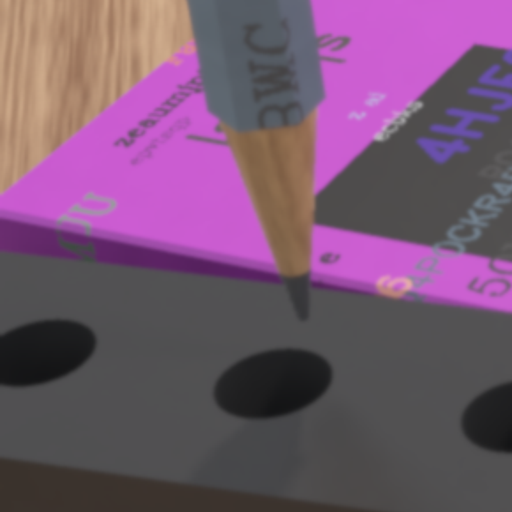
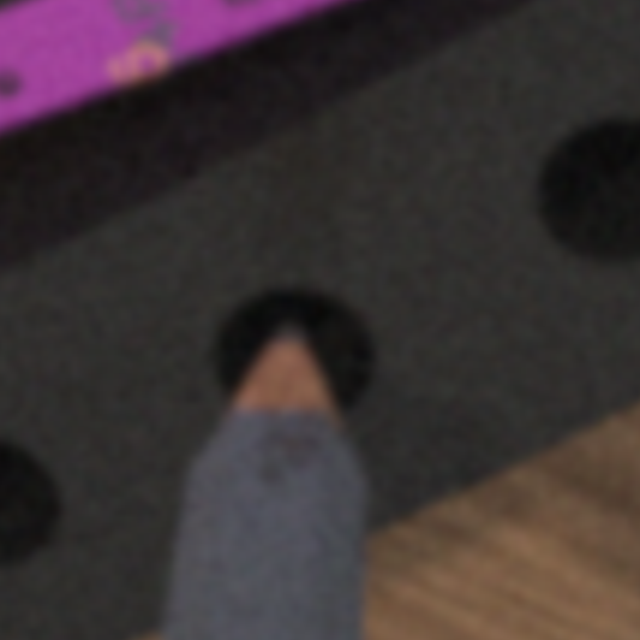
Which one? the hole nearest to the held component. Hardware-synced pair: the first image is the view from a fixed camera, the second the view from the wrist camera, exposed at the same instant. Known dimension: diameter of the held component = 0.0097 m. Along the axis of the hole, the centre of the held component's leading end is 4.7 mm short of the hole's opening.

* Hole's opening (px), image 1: (273,383)
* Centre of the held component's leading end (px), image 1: (303,318)
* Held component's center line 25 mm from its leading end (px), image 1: (259,62)
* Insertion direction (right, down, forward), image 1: [0.06, 0.81, 0.59]
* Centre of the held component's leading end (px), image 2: (290,331)
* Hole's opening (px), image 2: (294,358)
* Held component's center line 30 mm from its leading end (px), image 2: (271,547)
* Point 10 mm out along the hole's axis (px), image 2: (287,428)
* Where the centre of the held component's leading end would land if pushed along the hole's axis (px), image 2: (292,300)
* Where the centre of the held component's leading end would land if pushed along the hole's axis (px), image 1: (313,361)

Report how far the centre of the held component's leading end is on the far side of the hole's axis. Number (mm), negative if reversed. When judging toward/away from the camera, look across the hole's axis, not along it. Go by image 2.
-4

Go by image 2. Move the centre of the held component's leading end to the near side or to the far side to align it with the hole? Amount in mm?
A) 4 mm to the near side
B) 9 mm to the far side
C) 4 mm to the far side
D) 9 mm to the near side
C

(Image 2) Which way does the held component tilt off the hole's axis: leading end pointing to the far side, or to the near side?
Far side

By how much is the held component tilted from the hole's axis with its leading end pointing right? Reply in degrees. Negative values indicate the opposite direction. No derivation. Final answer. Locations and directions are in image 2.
-0.2

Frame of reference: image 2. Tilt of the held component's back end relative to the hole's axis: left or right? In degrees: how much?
Right, 0.2°
